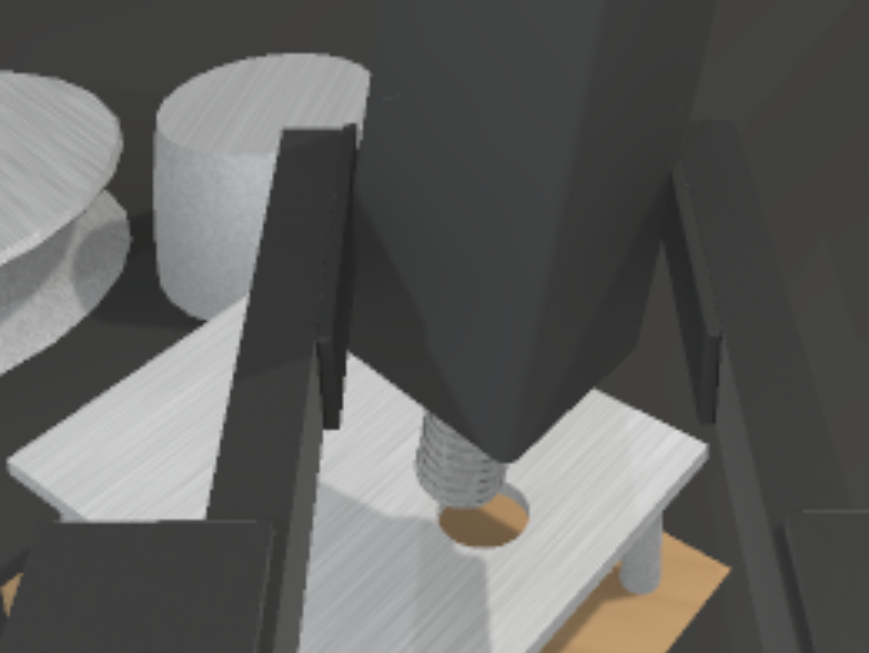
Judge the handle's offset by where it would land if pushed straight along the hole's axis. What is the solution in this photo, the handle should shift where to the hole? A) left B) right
B
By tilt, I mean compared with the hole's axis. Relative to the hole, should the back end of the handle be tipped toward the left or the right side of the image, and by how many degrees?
Toward the left side, 9 degrees
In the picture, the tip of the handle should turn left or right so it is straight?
right
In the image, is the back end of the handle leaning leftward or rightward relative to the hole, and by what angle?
Rightward, 9°
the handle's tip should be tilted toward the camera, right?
yes
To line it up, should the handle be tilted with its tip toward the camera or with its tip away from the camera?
Tilt it 6° with its tip toward the camera.
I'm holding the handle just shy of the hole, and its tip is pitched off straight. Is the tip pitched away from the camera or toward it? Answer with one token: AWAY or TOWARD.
AWAY
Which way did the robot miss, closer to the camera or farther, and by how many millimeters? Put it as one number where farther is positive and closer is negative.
-4 mm
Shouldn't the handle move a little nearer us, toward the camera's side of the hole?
No
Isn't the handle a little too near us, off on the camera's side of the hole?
Yes
